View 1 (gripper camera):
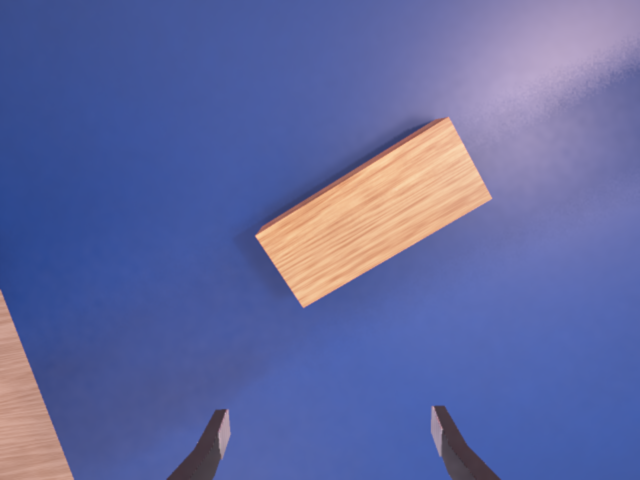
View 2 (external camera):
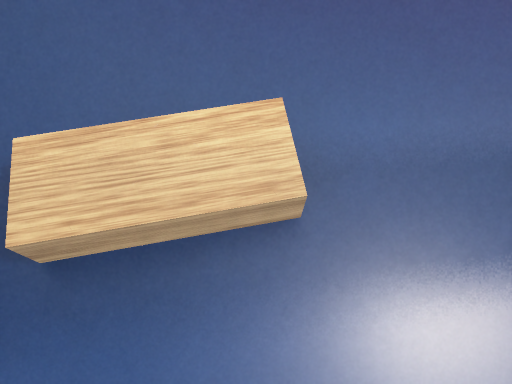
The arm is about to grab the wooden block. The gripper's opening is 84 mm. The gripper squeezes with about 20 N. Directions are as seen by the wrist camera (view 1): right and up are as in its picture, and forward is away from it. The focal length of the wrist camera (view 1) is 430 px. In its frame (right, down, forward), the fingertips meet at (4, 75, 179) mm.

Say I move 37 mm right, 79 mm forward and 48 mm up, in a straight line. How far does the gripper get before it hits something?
All the way

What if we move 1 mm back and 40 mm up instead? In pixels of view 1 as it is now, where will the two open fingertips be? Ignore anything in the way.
(228, 325) and (431, 321)

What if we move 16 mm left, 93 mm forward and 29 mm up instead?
(235, 313) and (367, 310)
